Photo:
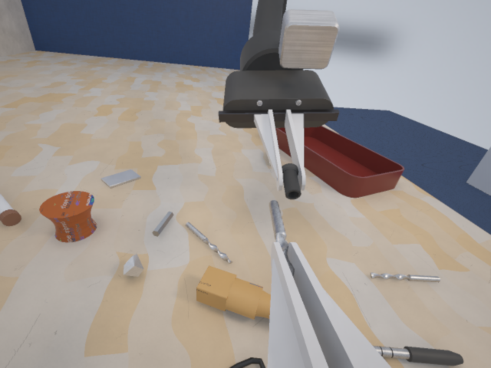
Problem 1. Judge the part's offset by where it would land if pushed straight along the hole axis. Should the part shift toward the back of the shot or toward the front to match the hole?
Toward the back
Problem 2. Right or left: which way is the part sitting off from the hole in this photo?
left
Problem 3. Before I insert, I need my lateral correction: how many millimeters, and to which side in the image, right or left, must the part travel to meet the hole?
13 mm, right
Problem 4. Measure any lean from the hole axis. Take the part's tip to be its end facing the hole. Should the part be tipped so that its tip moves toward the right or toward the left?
Its tip should move toward the right.
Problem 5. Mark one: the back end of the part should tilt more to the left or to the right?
left
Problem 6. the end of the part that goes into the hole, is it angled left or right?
left
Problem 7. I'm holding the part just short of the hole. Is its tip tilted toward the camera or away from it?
Away from the camera.
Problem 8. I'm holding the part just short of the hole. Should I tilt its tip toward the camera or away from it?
Toward the camera.
